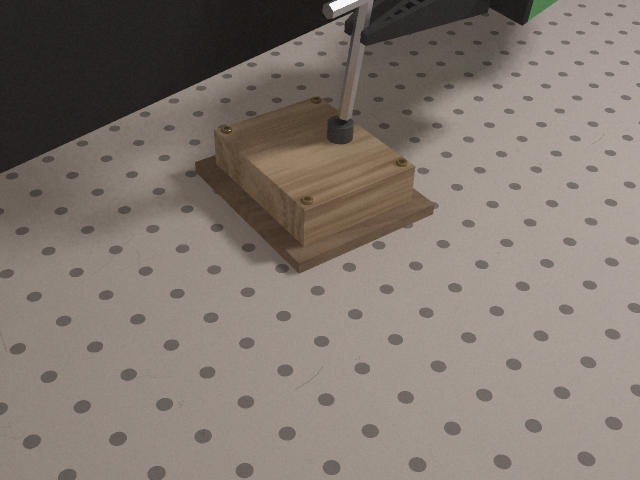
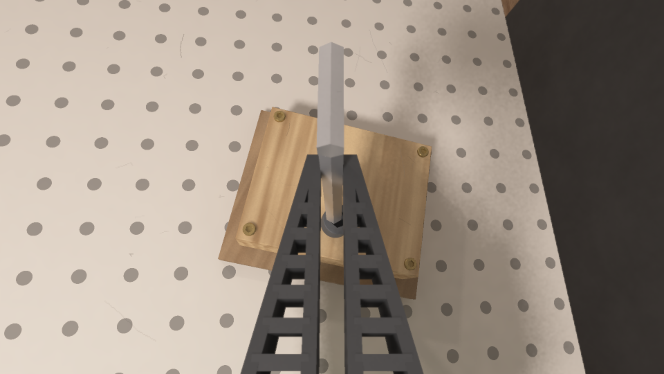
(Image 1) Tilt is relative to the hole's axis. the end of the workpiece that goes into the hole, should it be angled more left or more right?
right
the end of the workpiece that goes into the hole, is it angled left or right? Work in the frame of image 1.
left
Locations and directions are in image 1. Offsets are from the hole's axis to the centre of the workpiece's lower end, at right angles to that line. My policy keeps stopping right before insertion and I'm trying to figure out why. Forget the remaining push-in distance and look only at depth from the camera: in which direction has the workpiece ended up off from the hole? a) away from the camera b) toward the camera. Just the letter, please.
b
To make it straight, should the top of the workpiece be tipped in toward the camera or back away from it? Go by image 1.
It should be tipped 8 degrees back away from the camera.
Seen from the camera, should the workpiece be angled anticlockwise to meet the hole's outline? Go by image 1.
No
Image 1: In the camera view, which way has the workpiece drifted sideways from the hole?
To the right
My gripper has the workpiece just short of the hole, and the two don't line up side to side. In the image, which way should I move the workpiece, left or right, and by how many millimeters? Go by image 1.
Left, 2.0 mm
